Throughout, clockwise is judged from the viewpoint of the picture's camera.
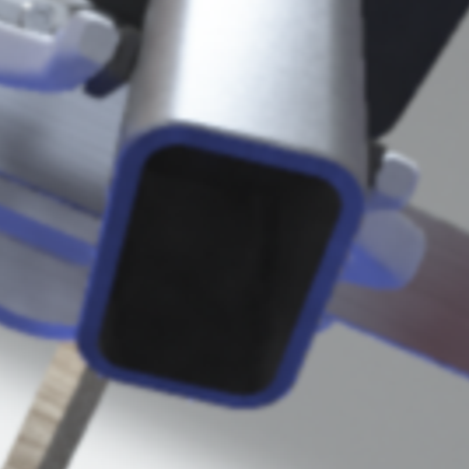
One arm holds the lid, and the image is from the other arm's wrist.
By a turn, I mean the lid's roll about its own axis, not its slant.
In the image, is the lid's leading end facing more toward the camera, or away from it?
toward

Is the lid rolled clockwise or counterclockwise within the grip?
counterclockwise
